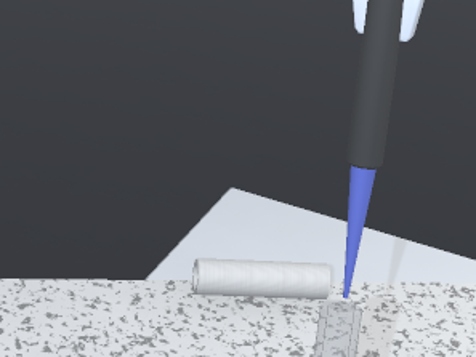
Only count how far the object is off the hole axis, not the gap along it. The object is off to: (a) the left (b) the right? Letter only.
b
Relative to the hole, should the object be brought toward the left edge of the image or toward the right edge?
It should be brought toward the left edge.
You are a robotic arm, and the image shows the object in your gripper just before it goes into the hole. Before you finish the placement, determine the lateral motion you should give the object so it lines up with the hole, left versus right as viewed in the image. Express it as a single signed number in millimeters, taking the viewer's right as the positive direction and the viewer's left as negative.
-1 mm
